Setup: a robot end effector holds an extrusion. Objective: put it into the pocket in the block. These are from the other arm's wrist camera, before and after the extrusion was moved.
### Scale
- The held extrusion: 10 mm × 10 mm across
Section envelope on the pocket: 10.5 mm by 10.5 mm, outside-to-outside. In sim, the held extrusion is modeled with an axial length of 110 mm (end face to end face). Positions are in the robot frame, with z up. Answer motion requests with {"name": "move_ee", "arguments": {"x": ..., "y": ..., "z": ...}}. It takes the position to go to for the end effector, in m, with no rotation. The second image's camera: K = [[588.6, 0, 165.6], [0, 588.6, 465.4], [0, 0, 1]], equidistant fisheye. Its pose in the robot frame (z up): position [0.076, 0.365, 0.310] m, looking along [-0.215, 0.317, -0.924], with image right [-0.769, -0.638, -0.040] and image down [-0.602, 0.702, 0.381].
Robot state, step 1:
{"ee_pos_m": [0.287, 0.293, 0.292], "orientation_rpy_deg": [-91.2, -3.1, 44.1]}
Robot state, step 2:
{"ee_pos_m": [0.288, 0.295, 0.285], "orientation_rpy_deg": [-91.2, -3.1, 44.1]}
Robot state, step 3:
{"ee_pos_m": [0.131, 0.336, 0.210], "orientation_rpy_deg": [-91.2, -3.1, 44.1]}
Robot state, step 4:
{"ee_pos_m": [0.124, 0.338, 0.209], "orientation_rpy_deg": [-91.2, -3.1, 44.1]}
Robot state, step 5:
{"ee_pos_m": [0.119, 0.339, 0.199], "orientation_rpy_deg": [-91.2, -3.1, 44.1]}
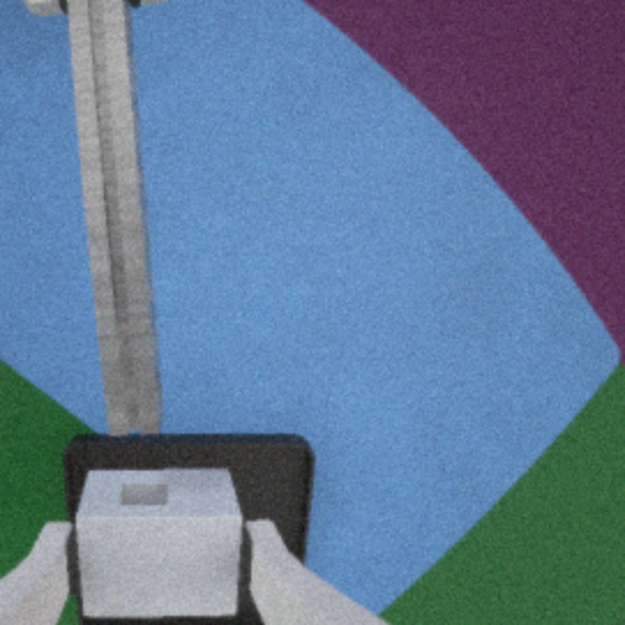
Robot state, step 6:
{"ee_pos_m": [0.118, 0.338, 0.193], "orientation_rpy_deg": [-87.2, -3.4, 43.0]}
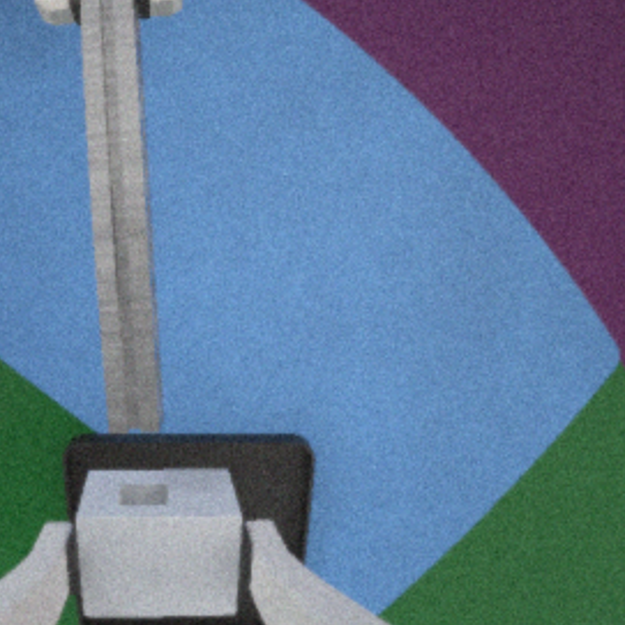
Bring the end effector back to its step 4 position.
{"name": "move_ee", "arguments": {"x": 0.124, "y": 0.338, "z": 0.209}}
